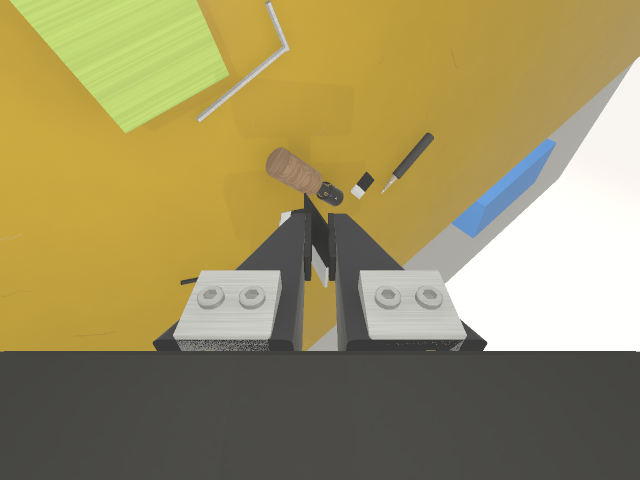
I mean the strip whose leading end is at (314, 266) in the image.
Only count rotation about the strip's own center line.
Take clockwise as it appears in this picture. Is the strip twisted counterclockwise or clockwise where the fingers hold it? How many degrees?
22 deg counterclockwise
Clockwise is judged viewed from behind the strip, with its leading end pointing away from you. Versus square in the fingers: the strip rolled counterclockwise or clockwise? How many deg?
22 deg counterclockwise
